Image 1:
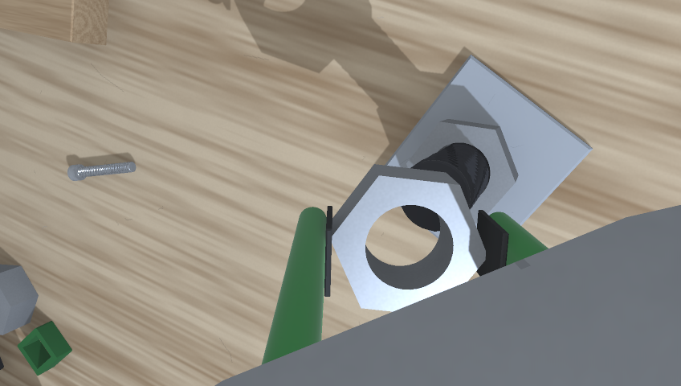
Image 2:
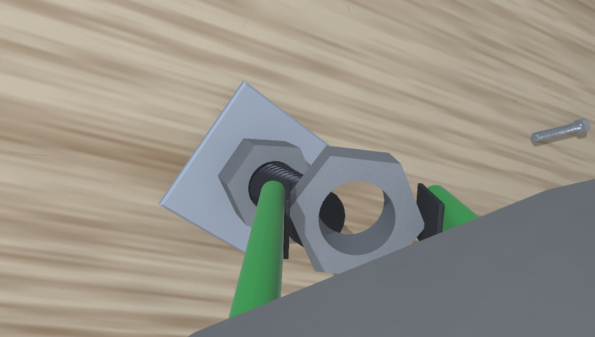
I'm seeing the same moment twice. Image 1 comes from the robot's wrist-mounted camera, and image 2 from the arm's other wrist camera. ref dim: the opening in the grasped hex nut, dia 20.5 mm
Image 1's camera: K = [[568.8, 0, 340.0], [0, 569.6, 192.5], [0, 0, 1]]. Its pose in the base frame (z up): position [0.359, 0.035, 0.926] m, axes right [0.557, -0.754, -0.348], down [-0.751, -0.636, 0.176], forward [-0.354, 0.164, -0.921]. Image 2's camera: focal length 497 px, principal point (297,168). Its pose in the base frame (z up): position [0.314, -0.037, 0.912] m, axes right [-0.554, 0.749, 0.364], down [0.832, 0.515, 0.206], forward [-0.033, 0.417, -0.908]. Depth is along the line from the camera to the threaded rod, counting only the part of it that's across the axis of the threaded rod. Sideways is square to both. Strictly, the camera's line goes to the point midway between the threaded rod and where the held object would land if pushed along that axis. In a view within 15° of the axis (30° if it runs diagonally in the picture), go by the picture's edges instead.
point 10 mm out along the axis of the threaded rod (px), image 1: (425,203)
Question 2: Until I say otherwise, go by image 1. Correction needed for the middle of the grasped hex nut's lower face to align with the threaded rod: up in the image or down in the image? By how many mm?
up, 7.5 mm
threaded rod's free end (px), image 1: (433,196)
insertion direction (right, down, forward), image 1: [0.35, -0.18, 0.92]
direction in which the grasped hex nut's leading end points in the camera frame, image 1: [-0.01, -0.20, 0.98]
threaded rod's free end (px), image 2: (318,220)
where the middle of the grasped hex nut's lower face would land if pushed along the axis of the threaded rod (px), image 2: (338,194)
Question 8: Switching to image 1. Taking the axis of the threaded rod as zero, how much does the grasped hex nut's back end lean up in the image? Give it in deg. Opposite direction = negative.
-1.0
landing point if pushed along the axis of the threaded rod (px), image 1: (408,221)
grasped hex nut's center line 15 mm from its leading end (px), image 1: (408,245)
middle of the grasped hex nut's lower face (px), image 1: (401,228)
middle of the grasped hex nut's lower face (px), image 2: (349,201)
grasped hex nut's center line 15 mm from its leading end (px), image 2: (356,216)
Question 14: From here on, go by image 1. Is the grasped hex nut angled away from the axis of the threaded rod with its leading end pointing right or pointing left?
left
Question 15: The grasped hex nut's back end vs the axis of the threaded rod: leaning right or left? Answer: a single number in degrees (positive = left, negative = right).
-20.9
